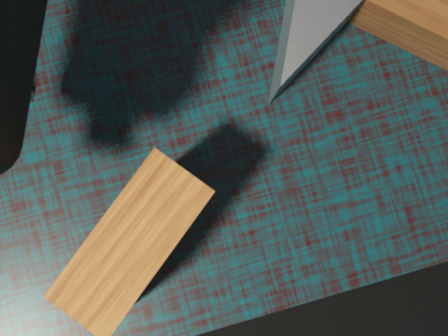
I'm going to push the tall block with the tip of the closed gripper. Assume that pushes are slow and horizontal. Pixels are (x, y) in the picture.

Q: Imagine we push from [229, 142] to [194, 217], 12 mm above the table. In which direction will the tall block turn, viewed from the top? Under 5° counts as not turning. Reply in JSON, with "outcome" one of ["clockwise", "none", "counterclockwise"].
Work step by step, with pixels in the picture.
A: In the picture, it goes mostly down.
The center of mass is at [140, 240]. Projected to the push's height, it's at [145, 238].
The push's line passes right of the center of mass.
Pushing down, right of the center of mass, turns it clockwise.
Answer: {"outcome": "clockwise"}
